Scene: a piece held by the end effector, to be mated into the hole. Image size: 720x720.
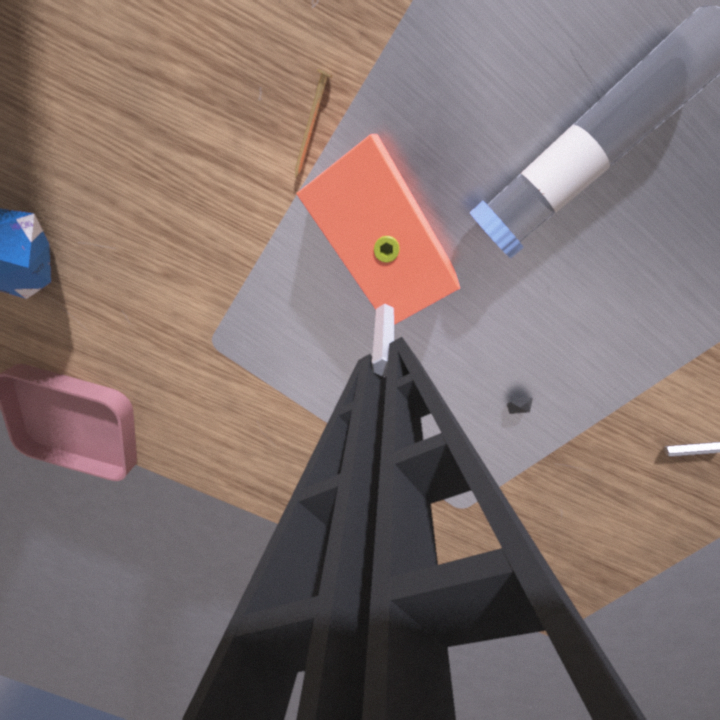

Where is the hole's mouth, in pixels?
(386,249)

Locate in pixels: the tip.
(385,312)

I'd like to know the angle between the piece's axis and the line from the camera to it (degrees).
27°

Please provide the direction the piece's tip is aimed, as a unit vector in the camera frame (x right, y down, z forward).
[0.09, -0.56, 0.82]

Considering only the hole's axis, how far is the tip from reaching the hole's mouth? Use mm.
Can't tell exactly from nearly end-on: about 62 to 84 mm. A side view would settle it.

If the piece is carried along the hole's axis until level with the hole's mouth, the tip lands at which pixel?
(394,260)

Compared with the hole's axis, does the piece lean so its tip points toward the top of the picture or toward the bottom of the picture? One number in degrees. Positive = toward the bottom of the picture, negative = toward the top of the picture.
-4

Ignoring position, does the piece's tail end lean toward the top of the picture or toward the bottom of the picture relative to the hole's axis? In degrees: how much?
down, 4°

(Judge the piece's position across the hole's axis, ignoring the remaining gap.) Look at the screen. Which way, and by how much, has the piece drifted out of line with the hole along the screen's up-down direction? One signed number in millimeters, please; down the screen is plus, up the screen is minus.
+5.6 mm

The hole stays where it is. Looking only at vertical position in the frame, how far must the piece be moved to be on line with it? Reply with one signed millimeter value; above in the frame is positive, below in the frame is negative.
+5.6 mm

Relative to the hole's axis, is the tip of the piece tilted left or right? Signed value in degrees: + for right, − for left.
-3

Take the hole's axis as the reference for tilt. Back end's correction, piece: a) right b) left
b

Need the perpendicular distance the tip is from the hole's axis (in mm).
7.1 mm
